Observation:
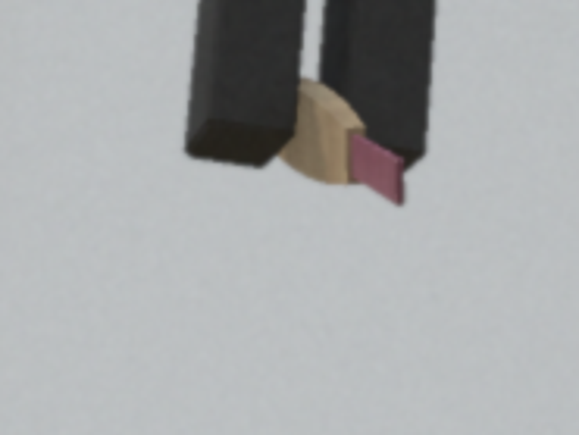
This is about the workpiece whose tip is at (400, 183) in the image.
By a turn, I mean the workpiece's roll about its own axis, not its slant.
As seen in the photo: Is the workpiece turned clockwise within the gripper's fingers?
No
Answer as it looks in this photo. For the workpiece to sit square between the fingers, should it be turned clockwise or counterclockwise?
Clockwise
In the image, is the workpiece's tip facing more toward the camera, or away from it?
Toward
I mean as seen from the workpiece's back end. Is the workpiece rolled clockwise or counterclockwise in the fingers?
Clockwise
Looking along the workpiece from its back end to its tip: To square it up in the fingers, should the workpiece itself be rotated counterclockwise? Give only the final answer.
Yes
